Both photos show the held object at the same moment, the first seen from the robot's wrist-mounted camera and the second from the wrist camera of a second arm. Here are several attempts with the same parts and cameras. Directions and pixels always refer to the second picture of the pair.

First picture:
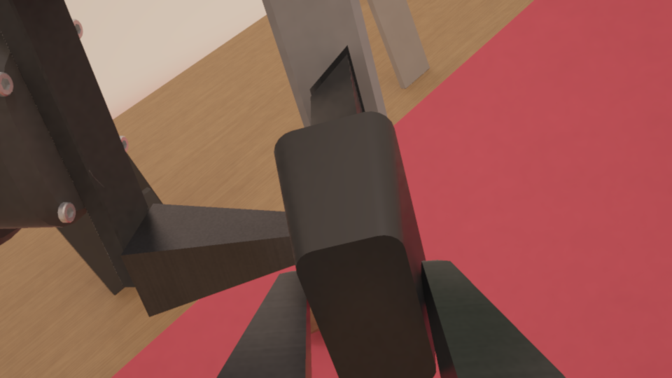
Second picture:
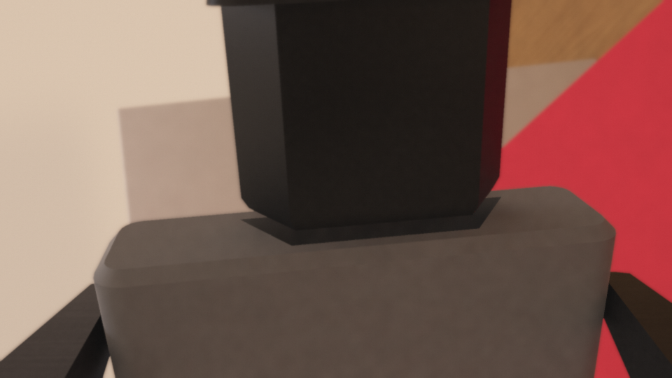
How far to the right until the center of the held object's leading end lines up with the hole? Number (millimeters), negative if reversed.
0.1
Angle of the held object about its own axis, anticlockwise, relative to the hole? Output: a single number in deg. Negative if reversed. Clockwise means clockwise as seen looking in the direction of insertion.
0
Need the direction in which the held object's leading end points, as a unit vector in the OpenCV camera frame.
[0.04, 0.93, 0.37]

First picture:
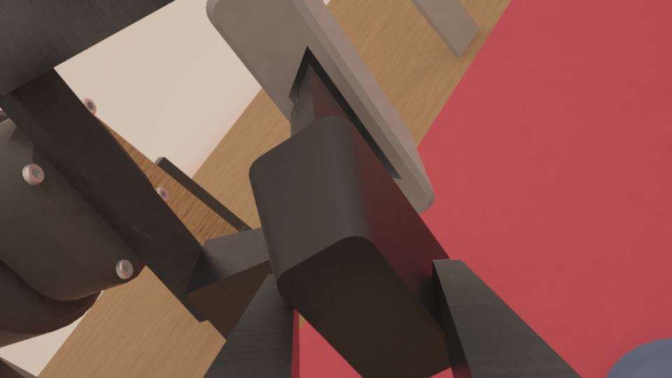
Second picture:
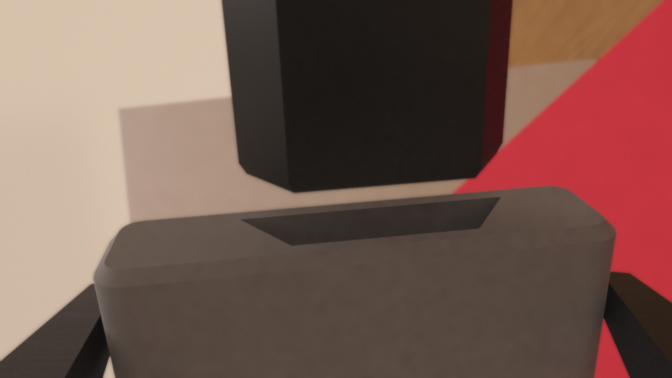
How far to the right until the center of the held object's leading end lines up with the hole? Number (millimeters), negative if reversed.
-0.1
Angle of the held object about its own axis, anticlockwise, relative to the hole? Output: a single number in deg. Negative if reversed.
0
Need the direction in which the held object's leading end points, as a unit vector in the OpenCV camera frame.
[0.04, 0.93, 0.37]

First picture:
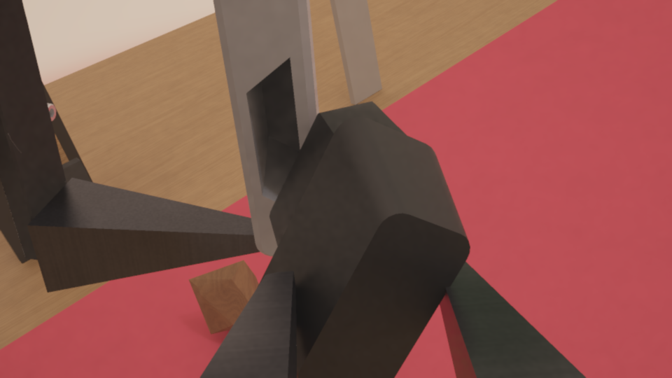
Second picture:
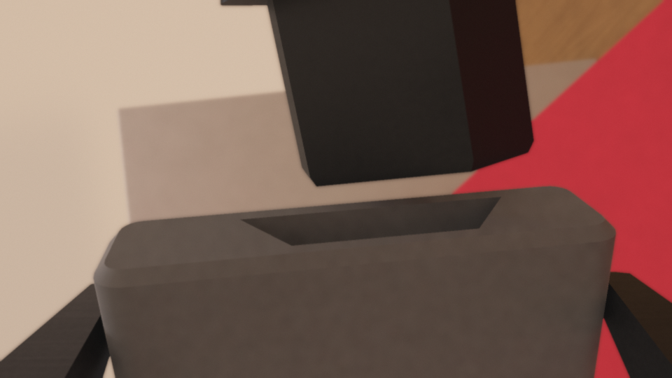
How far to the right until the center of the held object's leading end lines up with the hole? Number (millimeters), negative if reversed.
-2.7
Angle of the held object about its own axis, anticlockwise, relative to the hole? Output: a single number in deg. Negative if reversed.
-32
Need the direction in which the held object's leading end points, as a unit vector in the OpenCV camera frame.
[0.20, 0.96, 0.20]
